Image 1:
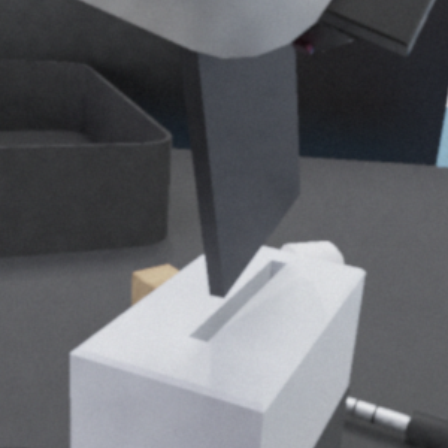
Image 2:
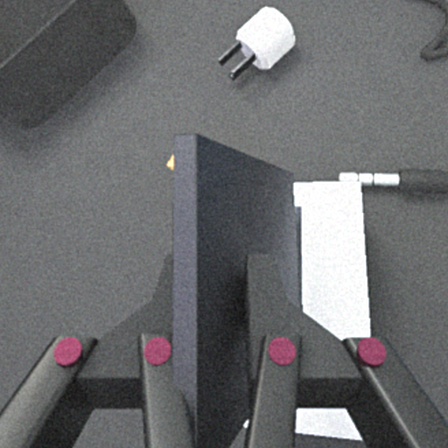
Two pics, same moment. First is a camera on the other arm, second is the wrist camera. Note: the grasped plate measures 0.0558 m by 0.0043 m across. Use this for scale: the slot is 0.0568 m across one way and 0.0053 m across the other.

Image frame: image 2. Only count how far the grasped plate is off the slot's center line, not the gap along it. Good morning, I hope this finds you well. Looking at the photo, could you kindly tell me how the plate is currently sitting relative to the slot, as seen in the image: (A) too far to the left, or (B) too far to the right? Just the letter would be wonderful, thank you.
B
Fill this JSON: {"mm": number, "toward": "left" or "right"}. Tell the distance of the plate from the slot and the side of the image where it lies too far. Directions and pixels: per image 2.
{"mm": 0.7, "toward": "right"}
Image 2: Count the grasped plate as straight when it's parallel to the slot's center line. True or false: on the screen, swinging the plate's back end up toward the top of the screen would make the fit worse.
False
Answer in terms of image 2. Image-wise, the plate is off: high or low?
High
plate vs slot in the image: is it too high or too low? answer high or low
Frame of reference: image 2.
high
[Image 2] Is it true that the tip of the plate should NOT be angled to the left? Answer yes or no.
no
